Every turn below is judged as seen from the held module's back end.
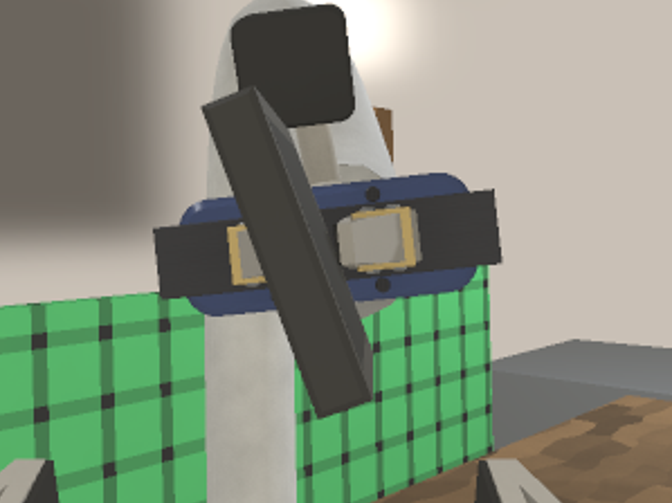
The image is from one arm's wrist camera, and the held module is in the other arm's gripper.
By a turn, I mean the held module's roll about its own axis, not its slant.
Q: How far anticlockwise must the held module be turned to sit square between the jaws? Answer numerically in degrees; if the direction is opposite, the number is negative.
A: 14
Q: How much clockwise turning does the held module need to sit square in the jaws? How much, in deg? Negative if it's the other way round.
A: -14
